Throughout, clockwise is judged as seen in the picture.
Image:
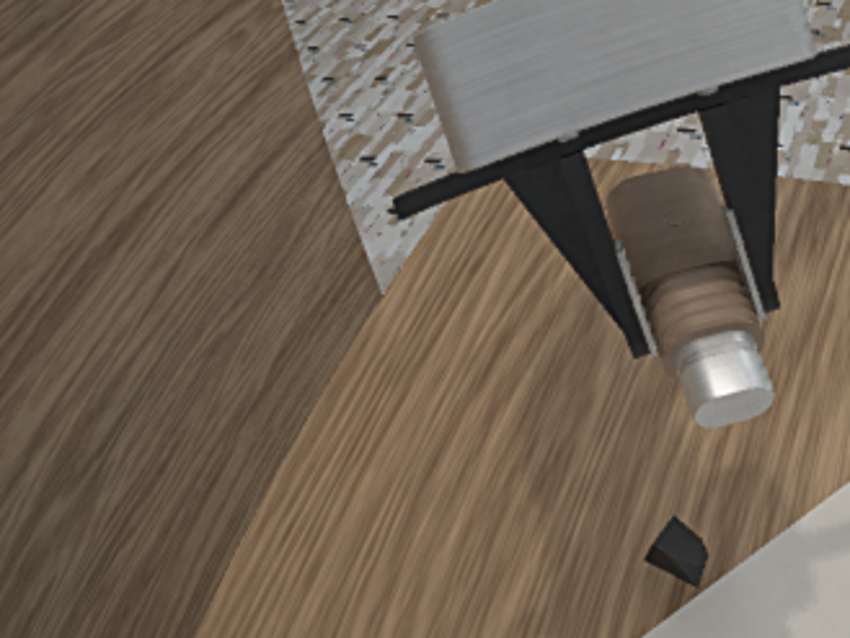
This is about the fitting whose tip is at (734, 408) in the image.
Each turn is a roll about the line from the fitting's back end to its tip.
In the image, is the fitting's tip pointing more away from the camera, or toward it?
toward

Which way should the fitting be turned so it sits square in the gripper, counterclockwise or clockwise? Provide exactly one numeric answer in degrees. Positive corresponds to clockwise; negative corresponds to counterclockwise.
-9

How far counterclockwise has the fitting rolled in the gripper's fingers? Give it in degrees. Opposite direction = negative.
-9
